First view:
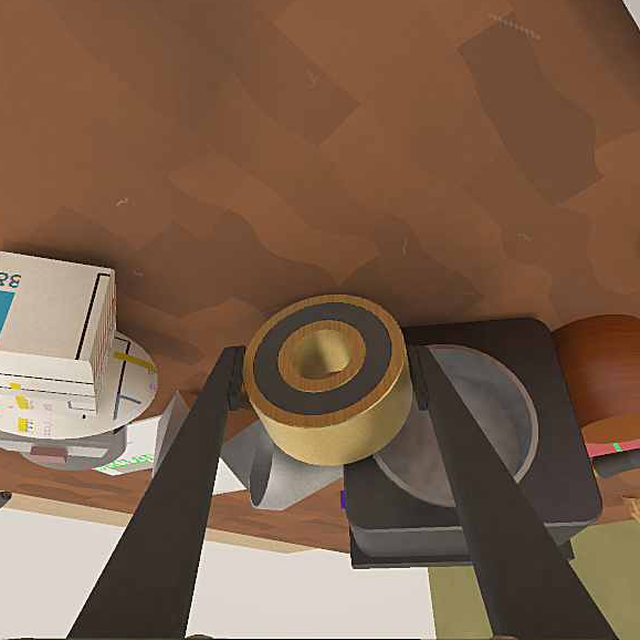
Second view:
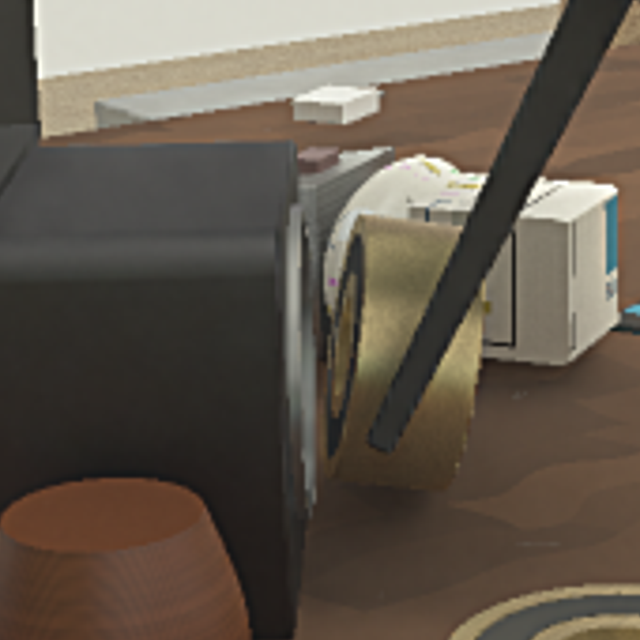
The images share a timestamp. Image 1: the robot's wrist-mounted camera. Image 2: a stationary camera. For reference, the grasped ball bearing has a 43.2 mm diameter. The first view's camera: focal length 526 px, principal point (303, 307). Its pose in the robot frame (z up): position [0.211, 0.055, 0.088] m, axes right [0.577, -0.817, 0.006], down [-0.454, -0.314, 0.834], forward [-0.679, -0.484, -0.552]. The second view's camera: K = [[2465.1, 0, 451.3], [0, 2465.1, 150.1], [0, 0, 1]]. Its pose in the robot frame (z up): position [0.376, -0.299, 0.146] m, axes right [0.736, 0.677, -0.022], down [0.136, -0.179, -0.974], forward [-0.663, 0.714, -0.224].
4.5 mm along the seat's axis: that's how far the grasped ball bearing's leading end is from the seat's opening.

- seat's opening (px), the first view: (448, 418)
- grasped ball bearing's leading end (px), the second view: (343, 345)
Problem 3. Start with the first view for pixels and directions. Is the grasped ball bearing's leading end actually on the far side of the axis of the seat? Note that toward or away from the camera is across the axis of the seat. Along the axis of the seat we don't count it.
yes
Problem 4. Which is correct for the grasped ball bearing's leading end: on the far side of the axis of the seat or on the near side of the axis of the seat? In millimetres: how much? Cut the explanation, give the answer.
5.2 mm to the far side
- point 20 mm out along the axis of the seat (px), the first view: (454, 387)
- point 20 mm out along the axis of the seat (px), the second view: (441, 357)
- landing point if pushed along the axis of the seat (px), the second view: (315, 346)
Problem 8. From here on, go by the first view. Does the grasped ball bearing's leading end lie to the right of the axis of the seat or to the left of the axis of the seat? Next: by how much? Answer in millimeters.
30.9 mm left
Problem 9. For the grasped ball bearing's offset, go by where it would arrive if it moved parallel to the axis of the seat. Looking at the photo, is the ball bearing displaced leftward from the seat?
Yes
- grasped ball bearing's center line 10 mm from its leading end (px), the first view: (327, 373)
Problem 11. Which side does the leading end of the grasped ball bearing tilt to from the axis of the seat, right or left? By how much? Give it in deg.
6° right
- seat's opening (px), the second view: (307, 361)
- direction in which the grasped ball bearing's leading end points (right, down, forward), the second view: [-0.98, -0.13, -0.15]
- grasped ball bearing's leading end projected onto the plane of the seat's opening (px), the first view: (336, 401)
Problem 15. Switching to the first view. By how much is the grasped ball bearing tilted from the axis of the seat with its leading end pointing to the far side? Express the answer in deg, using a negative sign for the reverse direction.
-10
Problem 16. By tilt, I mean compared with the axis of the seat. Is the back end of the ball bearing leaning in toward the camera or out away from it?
away
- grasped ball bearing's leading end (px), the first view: (335, 394)
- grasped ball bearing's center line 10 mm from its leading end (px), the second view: (404, 352)
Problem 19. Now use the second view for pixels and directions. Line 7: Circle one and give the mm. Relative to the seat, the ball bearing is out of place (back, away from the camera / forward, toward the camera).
Back, away from the camera, 31.2 mm
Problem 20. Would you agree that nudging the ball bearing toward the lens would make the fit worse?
No
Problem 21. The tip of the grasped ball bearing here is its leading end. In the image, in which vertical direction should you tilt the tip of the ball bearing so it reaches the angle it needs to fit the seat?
Down
